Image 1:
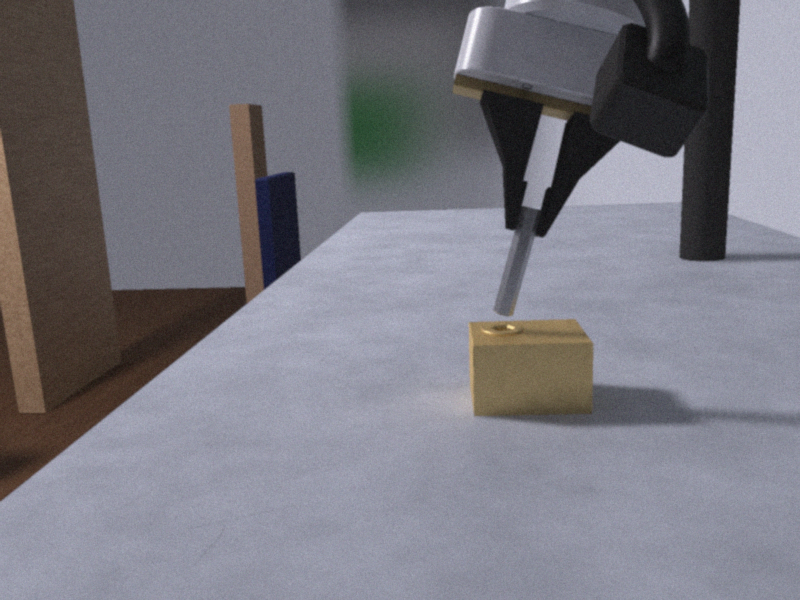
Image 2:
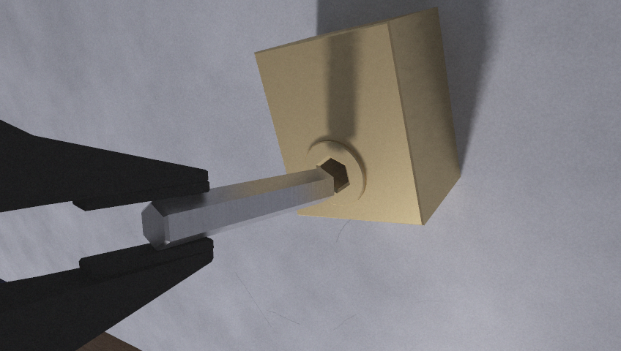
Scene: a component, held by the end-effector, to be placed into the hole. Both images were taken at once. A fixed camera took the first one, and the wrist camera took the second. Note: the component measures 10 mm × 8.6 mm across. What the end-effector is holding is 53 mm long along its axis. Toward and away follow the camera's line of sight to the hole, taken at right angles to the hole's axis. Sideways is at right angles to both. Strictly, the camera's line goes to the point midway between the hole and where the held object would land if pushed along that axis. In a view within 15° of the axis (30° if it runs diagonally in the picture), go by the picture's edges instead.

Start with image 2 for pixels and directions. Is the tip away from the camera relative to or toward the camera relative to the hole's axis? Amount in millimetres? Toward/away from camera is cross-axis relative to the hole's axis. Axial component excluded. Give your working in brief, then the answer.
Image 2: tip at (322, 184), hole at (332, 174)
Image 1: tip at (502, 313), hole at (502, 327)
Let g be the gap along the axis, d the offset away from image 2's camera, and s the offset downward in image 2
s ≈ 0.6 mm
In image 2 it looks 4.0 mm out along the axis: 0.65 g + 0.76 d = 4.0
In image 1 it looks 6.8 mm out along the axis: 0.97 g + 0.21 d - 0.15 s = 6.8
Solving: g = 7.3 mm, d = -1.0 mm
=> Toward, 1.0 mm
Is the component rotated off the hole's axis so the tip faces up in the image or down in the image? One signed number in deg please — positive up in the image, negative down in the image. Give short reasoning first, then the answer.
Tip at (322, 184)
50 mm back along its center line: (166, 223)
If it were straight, that would be at (185, 289)
The difference has a component of 63.7 px up in the image
At about 5.16 px/mm, that's 63.7 / 5.16 = 12.3 mm
Its tail end leans asin(12.3 / 50) = 14° that way, so its tip points down in the image
=> -14
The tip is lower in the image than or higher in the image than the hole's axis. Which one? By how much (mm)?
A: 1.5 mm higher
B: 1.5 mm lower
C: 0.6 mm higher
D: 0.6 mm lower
D
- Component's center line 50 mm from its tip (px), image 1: (530, 213)
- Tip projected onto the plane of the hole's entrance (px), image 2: (336, 174)
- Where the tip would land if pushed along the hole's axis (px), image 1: (502, 328)
